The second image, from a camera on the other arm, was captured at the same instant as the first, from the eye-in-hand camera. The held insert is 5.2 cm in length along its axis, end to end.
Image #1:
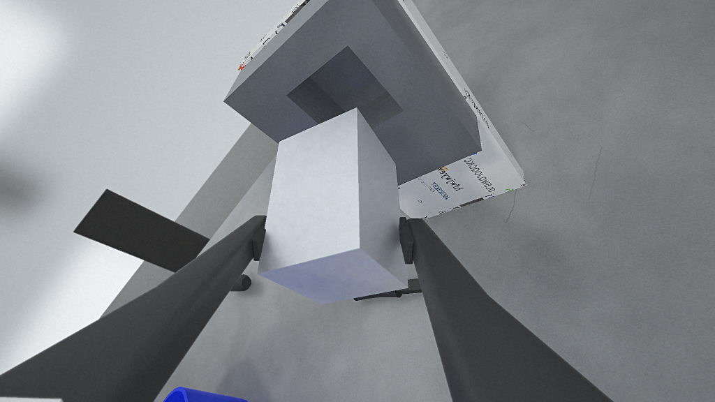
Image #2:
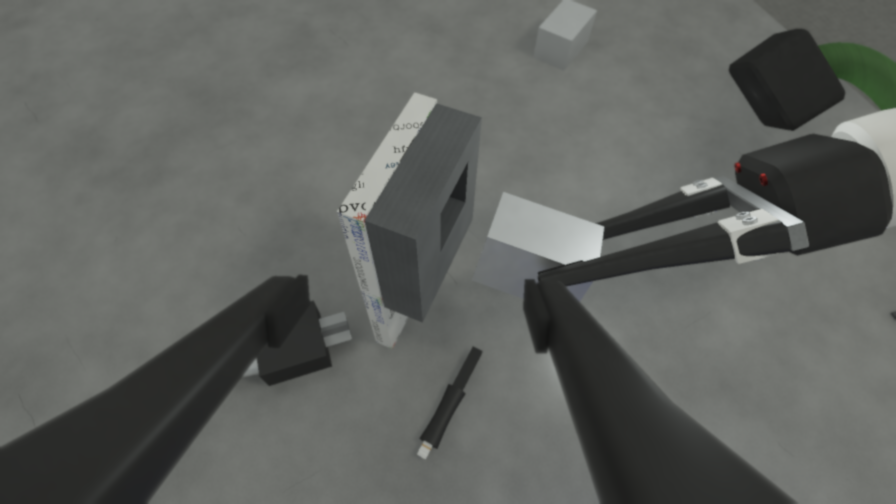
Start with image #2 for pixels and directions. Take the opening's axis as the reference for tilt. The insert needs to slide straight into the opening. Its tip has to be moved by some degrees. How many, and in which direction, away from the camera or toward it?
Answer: 8 degrees, away from the camera.

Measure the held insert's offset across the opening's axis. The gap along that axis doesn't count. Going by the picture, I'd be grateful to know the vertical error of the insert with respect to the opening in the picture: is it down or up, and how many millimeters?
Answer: Down, 8.0 mm

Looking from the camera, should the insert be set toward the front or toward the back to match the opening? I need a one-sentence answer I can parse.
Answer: It should be set toward the front.

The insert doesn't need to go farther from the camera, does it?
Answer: No, it doesn't.
